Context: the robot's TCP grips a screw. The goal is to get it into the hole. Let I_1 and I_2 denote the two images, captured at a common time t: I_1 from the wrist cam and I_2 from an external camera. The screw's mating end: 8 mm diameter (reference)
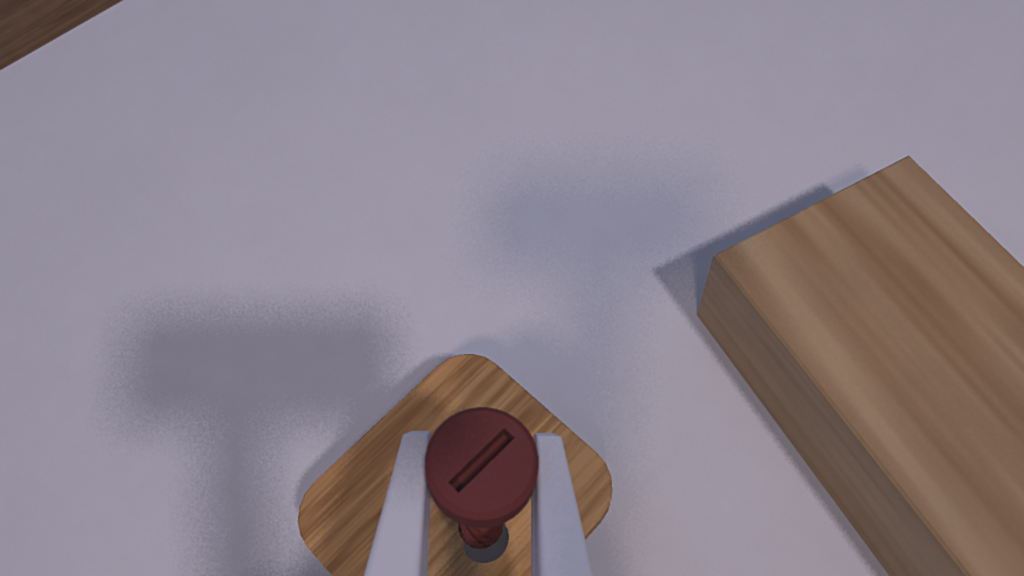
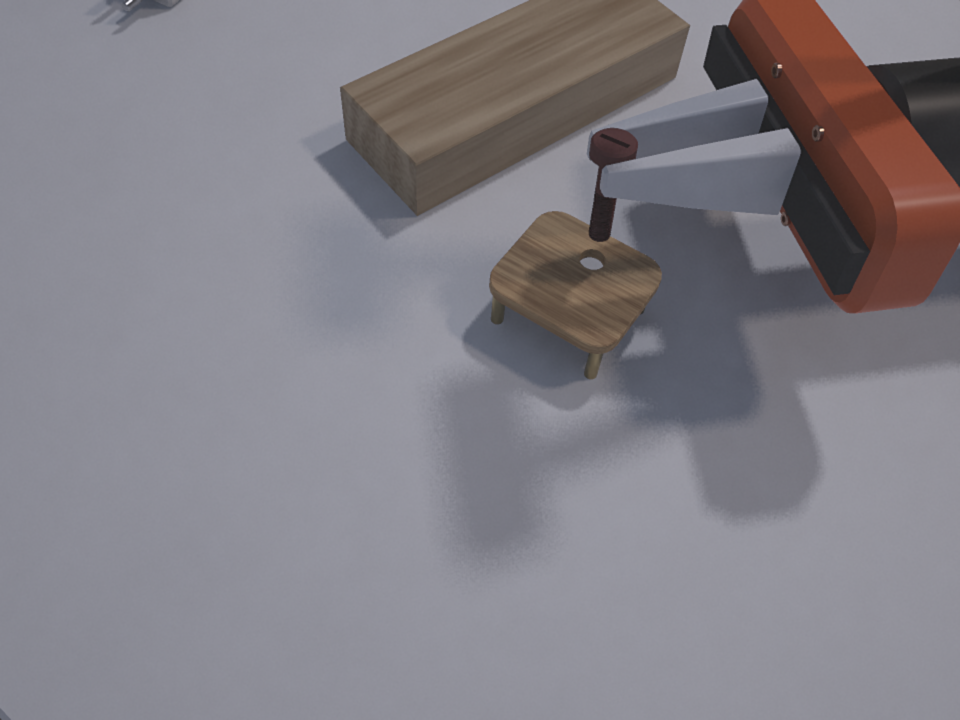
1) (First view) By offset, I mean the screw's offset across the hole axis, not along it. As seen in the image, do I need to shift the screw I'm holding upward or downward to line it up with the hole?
upward
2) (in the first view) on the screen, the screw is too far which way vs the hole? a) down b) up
a
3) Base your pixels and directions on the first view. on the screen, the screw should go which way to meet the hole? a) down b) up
b
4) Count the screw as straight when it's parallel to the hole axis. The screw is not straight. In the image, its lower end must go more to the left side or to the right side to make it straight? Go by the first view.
right
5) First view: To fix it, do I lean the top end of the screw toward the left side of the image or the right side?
Left side
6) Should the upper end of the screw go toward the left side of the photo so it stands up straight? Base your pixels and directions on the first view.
Yes
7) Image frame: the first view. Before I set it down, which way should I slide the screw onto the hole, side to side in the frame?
Left
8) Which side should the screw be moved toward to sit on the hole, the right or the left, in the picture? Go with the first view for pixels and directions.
left
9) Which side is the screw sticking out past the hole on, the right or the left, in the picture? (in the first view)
right
